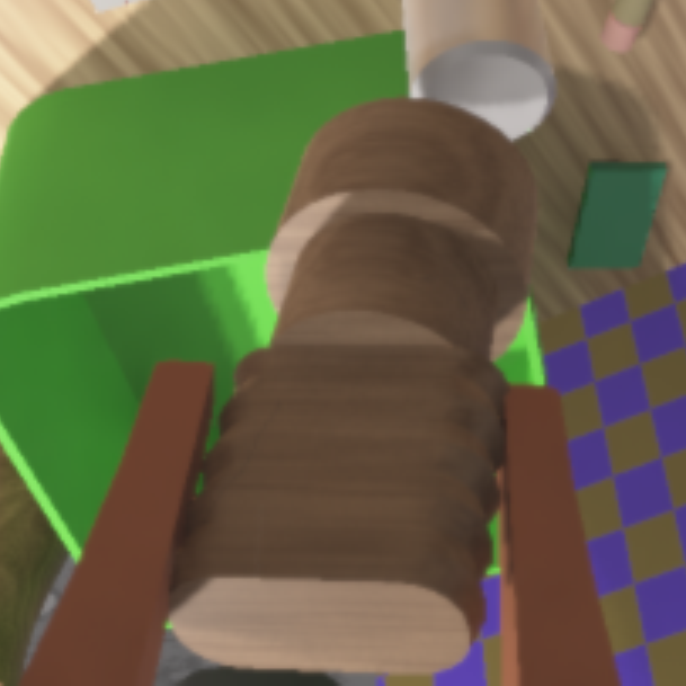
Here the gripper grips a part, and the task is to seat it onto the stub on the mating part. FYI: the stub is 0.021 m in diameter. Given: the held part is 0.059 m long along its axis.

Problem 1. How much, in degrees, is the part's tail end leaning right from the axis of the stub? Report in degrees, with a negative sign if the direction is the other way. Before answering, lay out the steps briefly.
Leading end at (418, 192)
50 mm back along its center line: (337, 539)
If it were straight, that would be at (449, 573)
The difference has a component of 105.8 px left
At about 10.14 px/mm, that's 105.8 / 10.14 = 10.4 mm
Its tail end leans asin(10.4 / 50) = 12° that way, so its leading end points right
So: -12
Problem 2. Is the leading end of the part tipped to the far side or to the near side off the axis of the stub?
far side
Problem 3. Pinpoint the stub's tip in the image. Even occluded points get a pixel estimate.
(484, 102)
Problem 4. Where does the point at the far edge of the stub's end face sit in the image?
(488, 146)
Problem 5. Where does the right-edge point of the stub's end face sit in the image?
(547, 94)
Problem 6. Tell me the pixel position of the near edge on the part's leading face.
(409, 95)
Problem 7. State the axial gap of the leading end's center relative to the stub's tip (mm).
14.9
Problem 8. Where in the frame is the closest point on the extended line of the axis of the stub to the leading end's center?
(496, 182)
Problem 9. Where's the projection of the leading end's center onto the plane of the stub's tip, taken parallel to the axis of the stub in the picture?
(411, 111)
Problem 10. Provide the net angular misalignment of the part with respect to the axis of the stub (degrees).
14
